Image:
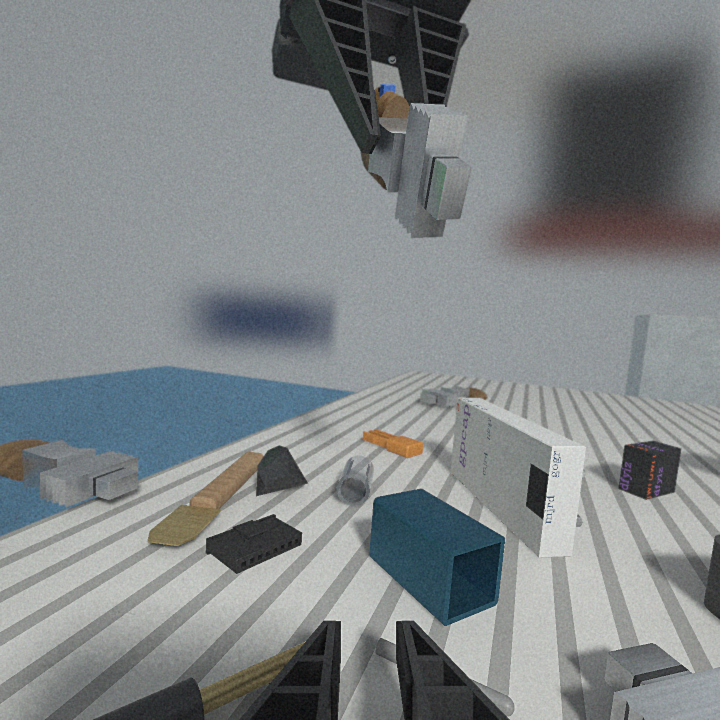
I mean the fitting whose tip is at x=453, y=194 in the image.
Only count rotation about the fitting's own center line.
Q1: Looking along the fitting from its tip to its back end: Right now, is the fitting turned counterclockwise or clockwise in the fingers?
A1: Counterclockwise
